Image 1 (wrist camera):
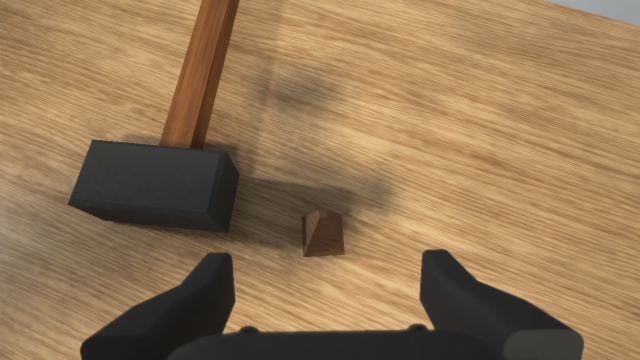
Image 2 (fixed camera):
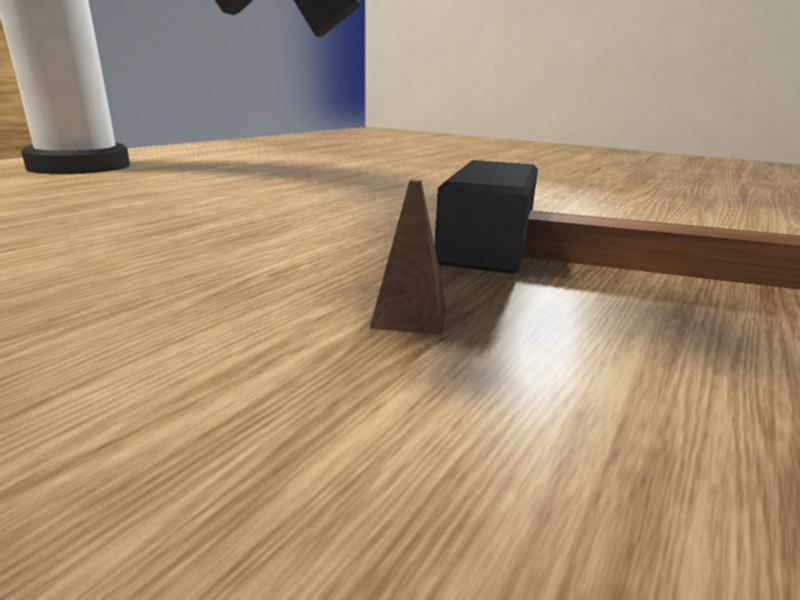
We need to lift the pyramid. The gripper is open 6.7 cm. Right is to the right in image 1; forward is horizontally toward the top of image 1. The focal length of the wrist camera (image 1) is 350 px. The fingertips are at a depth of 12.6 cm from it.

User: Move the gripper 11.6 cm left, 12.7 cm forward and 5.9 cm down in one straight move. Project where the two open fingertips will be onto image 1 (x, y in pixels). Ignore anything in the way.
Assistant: (94, 85) and (197, 84)

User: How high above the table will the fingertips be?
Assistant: 5.1 cm

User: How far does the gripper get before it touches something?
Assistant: All the way

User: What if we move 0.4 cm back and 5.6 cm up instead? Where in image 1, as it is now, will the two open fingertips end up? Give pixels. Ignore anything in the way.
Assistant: (168, 272) and (494, 268)

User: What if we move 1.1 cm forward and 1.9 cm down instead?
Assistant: (246, 257) and (406, 254)
